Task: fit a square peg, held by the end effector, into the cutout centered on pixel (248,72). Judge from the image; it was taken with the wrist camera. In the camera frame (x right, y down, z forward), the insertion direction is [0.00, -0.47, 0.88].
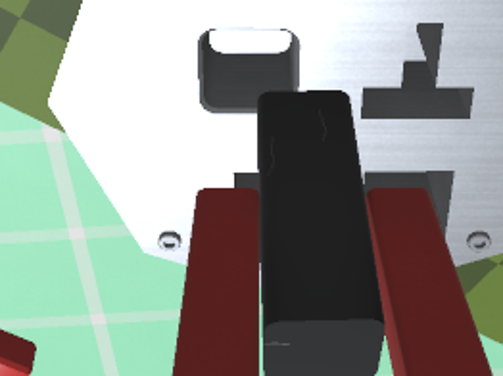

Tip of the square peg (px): (302, 123)
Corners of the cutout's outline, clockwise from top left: (200, 32), (295, 32), (293, 110), (204, 110)
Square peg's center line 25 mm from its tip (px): (311, 218)
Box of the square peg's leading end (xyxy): [256, 89, 351, 154]
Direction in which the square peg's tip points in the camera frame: [-0.03, -0.63, 0.77]
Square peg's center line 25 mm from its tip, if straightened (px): (308, 200)
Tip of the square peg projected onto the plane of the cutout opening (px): (301, 109)

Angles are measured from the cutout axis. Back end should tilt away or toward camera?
toward

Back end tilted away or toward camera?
away

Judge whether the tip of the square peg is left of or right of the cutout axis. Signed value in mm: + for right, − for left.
11.3

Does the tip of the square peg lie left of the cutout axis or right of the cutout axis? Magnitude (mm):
11.3 mm right

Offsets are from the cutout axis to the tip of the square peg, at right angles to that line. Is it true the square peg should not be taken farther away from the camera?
Yes

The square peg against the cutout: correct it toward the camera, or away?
toward the camera

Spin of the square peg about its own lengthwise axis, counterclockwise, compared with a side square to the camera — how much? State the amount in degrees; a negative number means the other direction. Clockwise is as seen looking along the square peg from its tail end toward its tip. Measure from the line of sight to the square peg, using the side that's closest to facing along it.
-5
